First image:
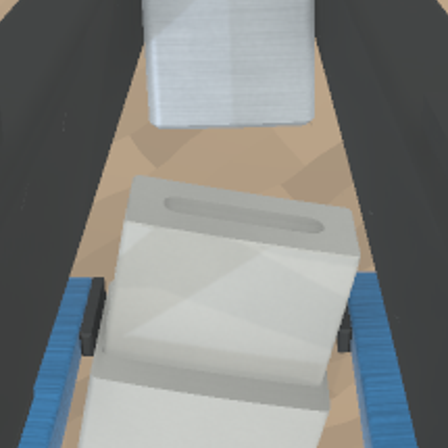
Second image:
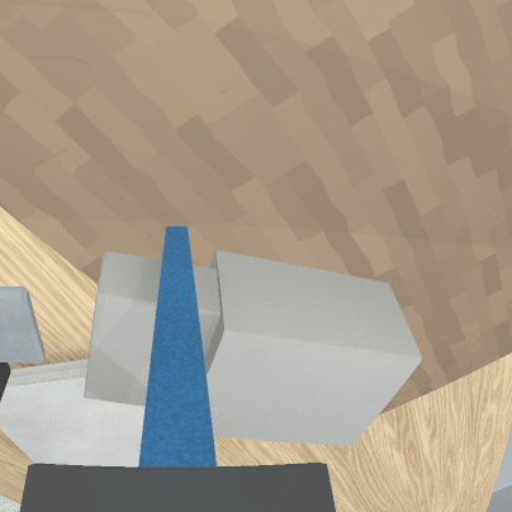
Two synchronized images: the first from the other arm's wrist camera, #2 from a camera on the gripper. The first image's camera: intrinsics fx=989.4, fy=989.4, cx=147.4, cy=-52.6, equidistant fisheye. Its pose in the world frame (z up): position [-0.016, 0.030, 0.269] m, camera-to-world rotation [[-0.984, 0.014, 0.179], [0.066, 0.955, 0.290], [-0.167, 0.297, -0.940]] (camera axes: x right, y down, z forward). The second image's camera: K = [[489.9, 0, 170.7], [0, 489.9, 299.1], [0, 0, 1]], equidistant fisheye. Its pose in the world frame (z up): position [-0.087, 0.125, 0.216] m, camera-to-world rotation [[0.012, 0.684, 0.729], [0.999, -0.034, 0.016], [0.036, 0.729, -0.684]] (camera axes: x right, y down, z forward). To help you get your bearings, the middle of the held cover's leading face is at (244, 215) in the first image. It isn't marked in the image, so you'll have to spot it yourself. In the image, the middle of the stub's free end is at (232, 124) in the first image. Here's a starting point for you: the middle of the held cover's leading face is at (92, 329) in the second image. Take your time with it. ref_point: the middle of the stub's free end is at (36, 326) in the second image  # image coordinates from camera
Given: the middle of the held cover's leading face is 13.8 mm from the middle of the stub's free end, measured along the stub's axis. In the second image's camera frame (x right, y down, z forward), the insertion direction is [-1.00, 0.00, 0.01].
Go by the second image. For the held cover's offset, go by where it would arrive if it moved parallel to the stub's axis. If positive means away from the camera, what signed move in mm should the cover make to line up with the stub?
+2.4 mm

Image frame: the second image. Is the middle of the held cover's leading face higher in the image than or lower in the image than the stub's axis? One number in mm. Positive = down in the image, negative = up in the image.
0.4

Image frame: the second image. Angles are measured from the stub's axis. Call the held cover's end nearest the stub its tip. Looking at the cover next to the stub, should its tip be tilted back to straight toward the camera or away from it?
Its tip should be tilted back away from the camera.

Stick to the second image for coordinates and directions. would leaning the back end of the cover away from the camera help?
no

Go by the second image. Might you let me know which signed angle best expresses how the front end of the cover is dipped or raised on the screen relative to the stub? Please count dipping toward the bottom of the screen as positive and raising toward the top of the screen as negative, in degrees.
-8.6°
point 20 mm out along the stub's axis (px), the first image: (235, 244)
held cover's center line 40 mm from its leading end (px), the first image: (196, 415)
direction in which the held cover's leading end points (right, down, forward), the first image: [0.15, -0.95, -0.26]
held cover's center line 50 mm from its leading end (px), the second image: (302, 358)
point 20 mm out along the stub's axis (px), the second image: (121, 327)
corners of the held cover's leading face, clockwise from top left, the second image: (104, 248), (90, 354), (83, 399), (96, 294)
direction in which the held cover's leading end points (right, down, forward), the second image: [-0.98, -0.15, -0.13]
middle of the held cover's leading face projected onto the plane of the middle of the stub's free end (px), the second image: (33, 328)
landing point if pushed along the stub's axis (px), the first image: (241, 130)

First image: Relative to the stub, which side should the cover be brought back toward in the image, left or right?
Left

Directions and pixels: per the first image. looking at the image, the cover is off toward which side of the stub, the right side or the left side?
the right side
